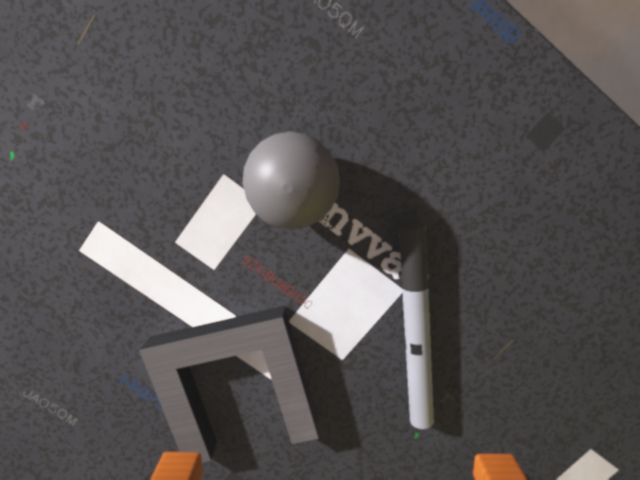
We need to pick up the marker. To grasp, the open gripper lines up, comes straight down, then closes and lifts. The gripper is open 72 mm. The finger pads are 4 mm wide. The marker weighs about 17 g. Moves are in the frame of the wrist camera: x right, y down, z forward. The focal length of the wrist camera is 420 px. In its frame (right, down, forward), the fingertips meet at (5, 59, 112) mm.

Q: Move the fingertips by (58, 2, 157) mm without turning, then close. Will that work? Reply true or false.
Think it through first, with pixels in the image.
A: Open fingertips: (361, 334) and (473, 335)
Their height above the table: 14 mm
Way in: clear.
The fingers overlap it by 2 mm from their tips.
They meet a corner or a slope.
That's too steep for friction to hold.
Answer: false

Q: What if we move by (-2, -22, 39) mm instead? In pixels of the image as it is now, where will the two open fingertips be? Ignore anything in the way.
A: (227, 345) and (429, 345)

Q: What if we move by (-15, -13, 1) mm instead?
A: (147, 412) and (414, 413)

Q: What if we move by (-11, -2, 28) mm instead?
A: (192, 411) and (409, 412)

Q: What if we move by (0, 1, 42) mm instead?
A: (234, 402) and (431, 404)

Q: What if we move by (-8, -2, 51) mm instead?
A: (218, 388) and (404, 389)
